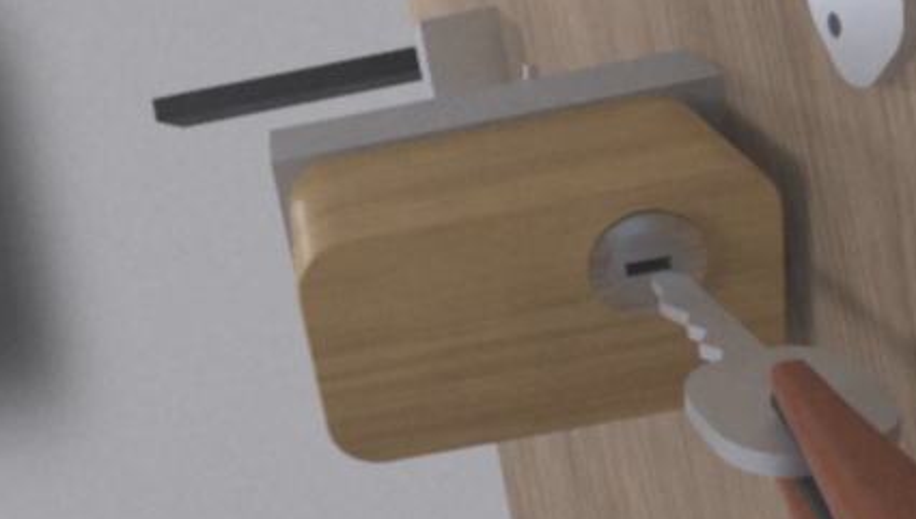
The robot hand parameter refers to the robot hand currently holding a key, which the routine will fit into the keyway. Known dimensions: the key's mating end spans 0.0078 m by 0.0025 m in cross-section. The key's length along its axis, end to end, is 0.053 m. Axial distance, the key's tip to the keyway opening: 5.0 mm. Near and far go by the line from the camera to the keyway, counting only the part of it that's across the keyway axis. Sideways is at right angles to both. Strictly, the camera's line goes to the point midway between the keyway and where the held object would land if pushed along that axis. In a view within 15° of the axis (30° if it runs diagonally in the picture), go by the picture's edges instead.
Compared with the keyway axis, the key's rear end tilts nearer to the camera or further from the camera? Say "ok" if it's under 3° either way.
ok
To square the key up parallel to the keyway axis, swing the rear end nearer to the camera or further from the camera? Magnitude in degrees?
Further, 1°
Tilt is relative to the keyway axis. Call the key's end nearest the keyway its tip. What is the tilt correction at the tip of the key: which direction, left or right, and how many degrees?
Right, 5°
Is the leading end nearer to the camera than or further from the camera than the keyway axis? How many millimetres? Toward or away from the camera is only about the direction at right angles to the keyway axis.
0.0 mm
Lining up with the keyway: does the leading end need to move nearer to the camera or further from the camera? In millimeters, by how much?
0.0 mm
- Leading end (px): [658, 279]
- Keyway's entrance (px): [648, 266]
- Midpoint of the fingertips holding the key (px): [786, 414]
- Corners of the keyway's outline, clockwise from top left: [625, 263], [670, 255], [671, 268], [626, 277]
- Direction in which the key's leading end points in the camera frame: [-0.08, -0.30, 0.95]
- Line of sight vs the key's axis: 34°
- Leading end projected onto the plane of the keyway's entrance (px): [648, 266]
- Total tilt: 5°
